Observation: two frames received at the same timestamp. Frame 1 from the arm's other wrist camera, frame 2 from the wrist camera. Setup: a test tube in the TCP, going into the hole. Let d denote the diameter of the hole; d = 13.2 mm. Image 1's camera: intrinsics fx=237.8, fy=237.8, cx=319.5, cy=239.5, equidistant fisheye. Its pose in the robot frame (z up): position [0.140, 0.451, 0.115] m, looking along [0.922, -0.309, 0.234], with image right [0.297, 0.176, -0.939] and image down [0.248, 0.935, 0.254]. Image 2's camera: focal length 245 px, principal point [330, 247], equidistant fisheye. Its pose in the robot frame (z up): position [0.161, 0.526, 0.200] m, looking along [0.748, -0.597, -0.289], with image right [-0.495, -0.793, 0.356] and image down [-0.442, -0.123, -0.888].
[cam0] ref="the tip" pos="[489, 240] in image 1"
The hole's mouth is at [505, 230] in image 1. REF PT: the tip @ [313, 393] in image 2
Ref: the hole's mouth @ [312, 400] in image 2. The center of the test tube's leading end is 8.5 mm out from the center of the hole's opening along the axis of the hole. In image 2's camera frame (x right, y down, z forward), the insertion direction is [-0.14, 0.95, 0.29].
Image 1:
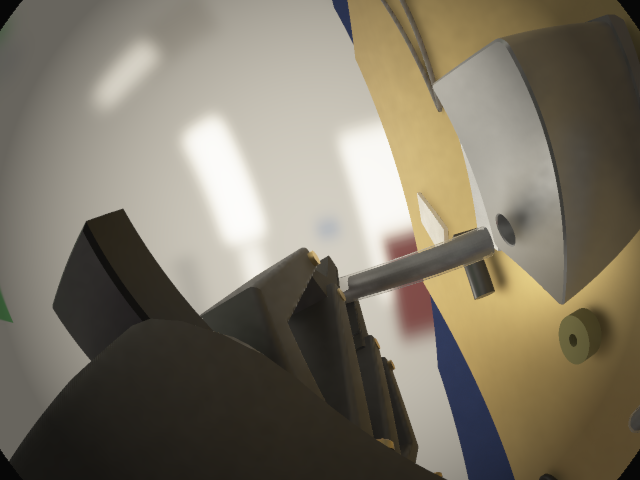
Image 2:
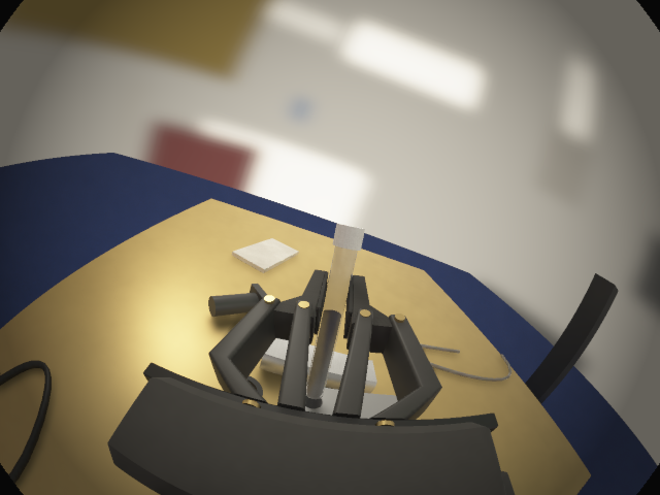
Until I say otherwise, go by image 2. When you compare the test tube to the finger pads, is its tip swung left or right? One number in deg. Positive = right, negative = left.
-3.9

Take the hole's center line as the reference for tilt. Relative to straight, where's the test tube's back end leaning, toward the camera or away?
It's leaning away from the camera.

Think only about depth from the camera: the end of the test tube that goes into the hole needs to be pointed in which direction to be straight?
Away from the camera

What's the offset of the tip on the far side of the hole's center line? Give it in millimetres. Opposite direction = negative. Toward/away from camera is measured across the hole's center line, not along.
-0.5
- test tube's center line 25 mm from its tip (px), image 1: [431, 262]
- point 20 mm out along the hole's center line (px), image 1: [464, 253]
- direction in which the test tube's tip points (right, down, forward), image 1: [0.83, -0.34, -0.44]
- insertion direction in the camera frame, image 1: [0.85, -0.44, -0.30]
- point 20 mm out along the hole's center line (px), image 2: [315, 382]
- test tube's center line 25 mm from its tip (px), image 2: [320, 364]
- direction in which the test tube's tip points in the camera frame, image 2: [-0.20, 0.97, 0.12]
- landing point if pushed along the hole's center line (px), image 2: [312, 401]
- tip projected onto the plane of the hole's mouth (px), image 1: [505, 230]
